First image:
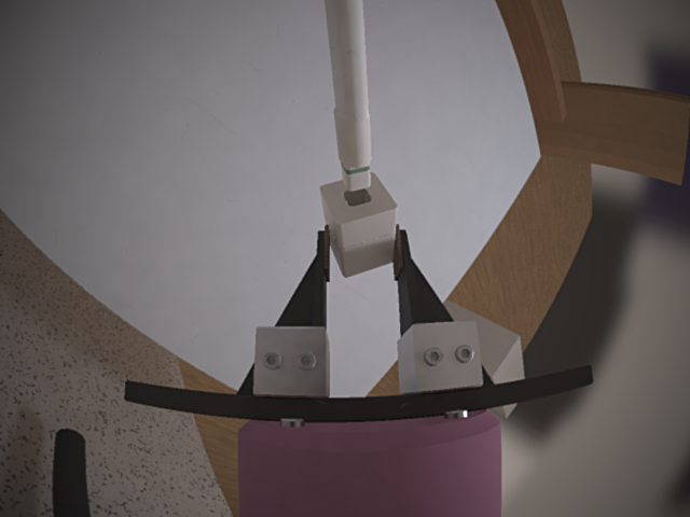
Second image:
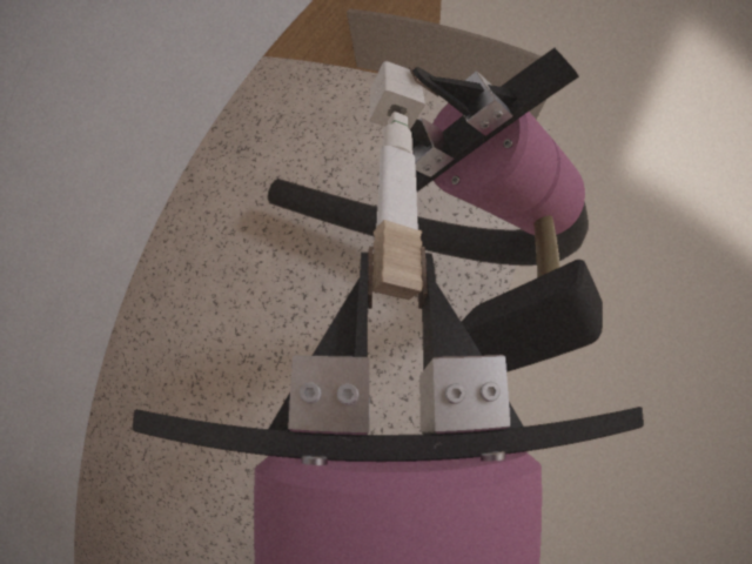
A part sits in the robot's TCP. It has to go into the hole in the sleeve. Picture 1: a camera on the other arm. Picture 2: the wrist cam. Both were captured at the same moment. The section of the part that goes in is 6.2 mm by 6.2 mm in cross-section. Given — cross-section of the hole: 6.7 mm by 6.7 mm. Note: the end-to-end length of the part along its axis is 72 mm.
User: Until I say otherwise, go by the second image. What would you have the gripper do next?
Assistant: Turn the part 3 degrees counterclockwise, as seen from its back end. Then push it straight in.
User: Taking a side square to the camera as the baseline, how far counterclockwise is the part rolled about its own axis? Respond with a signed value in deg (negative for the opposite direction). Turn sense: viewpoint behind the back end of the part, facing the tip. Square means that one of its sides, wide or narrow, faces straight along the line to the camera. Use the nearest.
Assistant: -27
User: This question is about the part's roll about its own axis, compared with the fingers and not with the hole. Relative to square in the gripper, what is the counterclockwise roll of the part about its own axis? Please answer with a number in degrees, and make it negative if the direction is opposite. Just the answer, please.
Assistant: -23
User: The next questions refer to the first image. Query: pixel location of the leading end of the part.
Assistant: (356, 183)
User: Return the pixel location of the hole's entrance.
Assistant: (356, 196)
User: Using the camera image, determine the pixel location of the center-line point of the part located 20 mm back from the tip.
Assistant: (351, 113)
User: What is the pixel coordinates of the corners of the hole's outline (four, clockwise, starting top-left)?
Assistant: (341, 192), (363, 185), (373, 200), (349, 207)
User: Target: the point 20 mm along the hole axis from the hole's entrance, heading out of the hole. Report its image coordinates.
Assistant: (352, 132)
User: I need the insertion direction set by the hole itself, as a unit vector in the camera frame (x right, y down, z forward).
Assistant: [0.08, 0.61, 0.79]
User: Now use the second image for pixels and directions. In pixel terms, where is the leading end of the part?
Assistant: (397, 119)
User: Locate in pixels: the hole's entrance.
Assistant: (396, 112)
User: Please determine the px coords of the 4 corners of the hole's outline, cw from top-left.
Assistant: (392, 103), (408, 109), (401, 121), (385, 116)
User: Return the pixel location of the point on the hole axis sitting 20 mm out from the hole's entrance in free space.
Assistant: (398, 145)
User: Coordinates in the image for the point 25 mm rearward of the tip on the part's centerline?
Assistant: (397, 163)
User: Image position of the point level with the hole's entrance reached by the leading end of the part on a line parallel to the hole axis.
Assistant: (397, 112)
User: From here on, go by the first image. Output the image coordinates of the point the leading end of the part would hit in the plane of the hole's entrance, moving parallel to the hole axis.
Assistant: (357, 196)
